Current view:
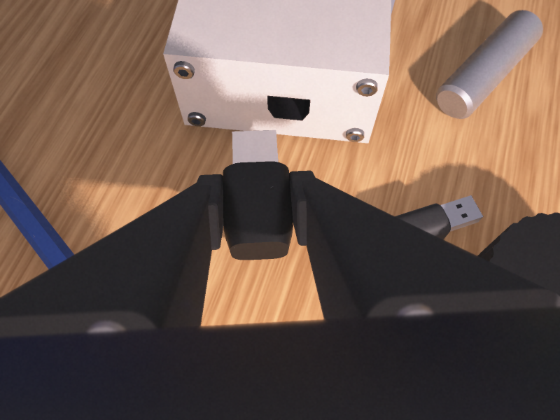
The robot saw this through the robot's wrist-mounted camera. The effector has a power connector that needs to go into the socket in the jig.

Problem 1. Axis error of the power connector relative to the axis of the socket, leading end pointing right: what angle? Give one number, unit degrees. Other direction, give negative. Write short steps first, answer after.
Leading end at (254, 140)
30 mm back along its center line: (258, 225)
If it were straight, that would be at (240, 224)
The difference has a component of 17.7 px right
At about 3.35 px/mm, that's 17.7 / 3.35 = 5.3 mm
Its rear end leans asin(5.3 / 30) = 10° that way, so its leading end points left
Final answer: -10
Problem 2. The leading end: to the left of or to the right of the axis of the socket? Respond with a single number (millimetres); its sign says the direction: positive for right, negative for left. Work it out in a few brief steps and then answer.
Leading end at (254, 140), socket at (288, 108)
Gap along the axis ≈ 13.2 mm
Pushed straight in, it lands at (260, 107)
Its miss has a component of 28.3 px left
Scale that way ≈ 2.99 px/mm
Offset = 28.3 / 2.99 = 9.5 mm
Final answer: -9.5
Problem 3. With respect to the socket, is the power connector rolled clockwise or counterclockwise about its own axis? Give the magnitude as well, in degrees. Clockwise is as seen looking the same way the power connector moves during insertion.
1° clockwise
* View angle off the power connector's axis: 57°
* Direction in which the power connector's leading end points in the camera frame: [-0.06, -0.91, 0.42]
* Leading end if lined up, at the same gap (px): (284, 142)
